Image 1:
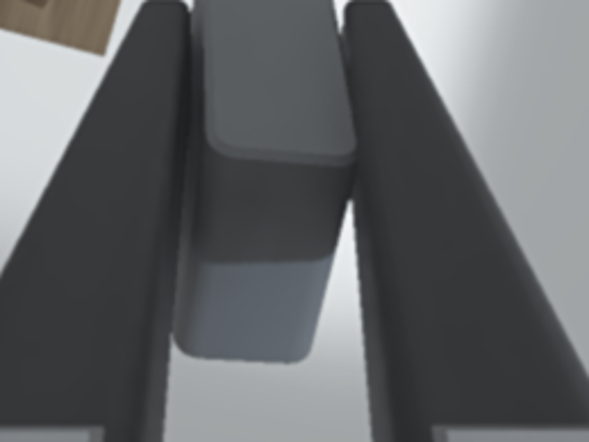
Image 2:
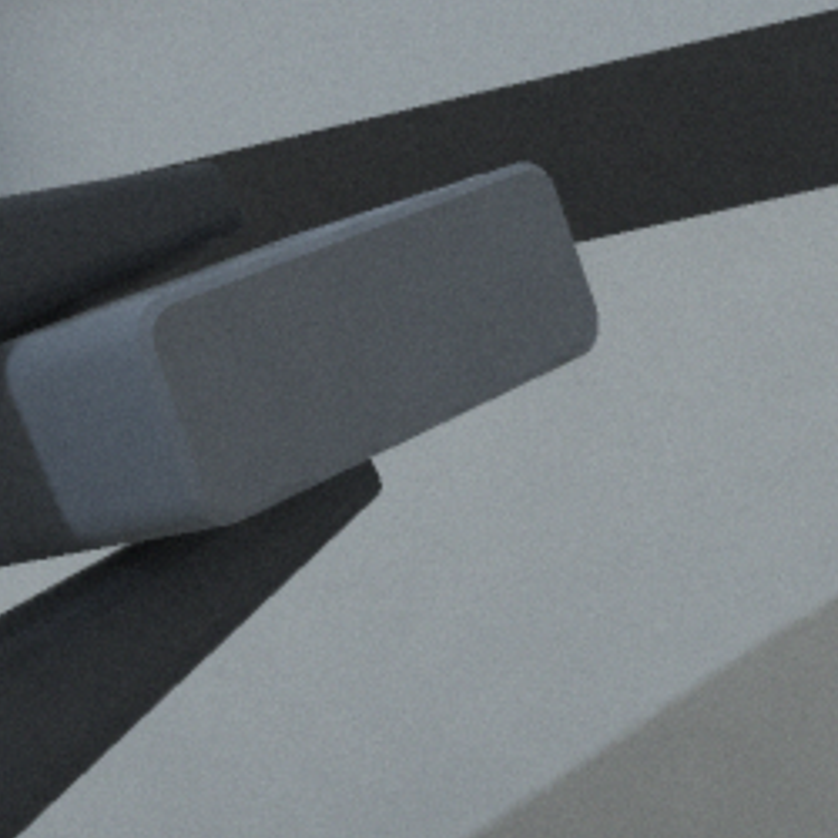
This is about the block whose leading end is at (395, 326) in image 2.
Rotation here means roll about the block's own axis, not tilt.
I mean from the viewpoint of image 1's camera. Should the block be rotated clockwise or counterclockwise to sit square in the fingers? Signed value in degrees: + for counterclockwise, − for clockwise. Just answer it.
-3
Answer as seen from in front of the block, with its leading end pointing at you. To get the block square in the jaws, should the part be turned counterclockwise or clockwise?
Counterclockwise
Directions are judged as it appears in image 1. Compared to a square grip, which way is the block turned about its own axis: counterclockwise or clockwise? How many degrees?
Counterclockwise, 3 degrees
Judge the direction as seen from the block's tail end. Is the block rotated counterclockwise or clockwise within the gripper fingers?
Counterclockwise
